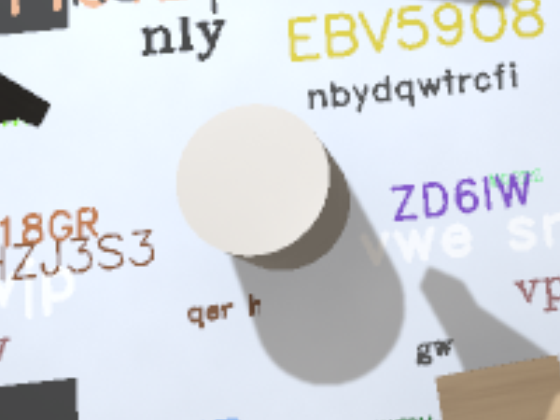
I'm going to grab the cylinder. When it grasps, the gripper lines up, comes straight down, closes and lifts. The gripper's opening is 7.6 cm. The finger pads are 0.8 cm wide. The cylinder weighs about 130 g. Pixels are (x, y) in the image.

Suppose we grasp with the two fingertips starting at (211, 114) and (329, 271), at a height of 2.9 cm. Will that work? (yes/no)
yes
